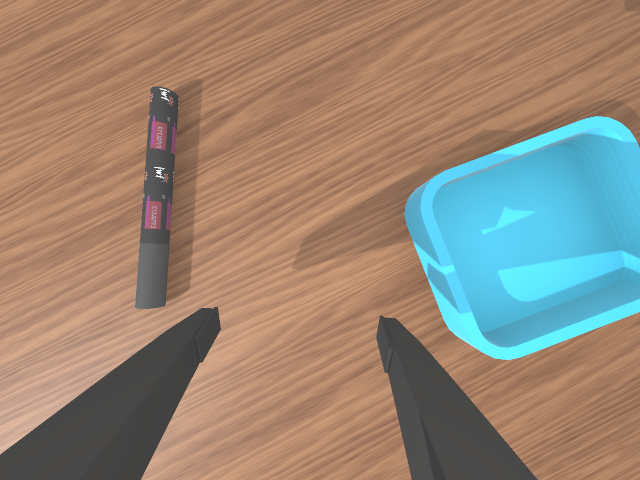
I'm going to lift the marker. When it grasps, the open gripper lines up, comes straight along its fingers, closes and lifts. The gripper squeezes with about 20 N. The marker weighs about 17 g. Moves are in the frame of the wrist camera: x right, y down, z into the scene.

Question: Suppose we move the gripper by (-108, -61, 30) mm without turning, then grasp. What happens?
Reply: It's held firmly, and lifts cleanly.

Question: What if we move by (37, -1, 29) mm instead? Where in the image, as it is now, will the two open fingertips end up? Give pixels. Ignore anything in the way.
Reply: (295, 301) and (424, 308)

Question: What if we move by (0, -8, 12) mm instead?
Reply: (228, 297) and (372, 304)

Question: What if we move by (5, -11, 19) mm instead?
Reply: (241, 290) and (378, 297)

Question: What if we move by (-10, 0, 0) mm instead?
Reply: (201, 318) and (359, 326)

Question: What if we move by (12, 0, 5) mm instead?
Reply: (245, 315) and (397, 323)
